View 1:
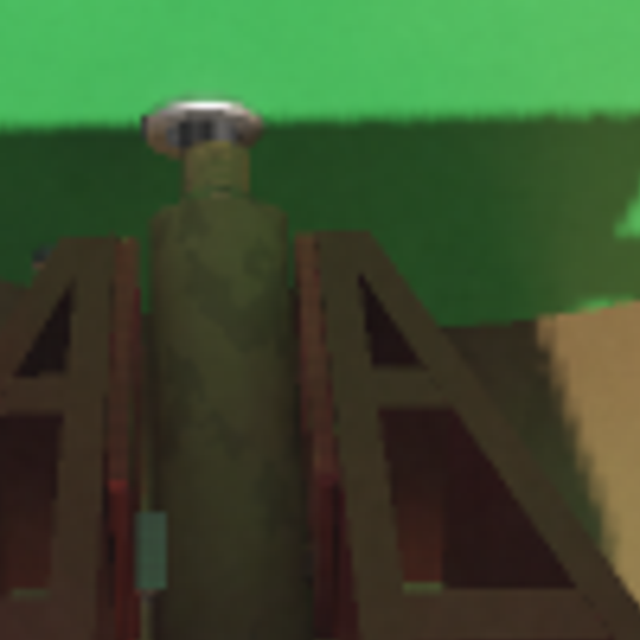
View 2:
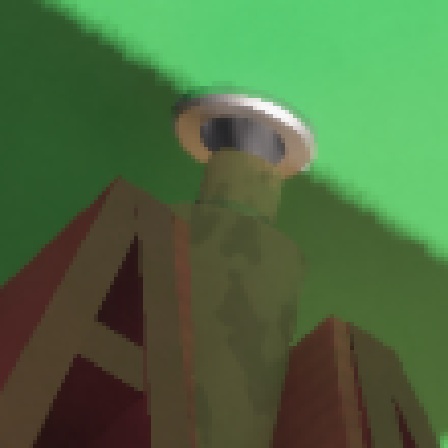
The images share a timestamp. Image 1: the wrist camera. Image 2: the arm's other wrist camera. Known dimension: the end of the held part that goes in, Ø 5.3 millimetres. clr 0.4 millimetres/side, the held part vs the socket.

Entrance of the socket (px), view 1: (202, 135)
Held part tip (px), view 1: (215, 153)
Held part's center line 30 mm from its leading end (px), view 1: (232, 609)
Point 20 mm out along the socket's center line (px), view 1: (209, 409)
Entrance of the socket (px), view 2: (242, 142)
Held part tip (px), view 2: (245, 168)
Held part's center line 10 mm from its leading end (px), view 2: (209, 317)
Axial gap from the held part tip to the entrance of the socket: 1 mm
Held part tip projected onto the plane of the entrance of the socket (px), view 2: (248, 152)
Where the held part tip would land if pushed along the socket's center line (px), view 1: (215, 138)
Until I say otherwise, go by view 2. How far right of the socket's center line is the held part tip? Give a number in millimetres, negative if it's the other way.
+1
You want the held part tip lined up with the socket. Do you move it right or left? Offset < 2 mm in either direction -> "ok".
ok
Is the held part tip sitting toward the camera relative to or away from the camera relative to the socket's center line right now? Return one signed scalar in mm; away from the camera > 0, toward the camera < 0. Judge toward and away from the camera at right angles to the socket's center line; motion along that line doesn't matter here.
+1
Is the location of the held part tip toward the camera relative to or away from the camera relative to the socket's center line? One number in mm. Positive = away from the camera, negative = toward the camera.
+1
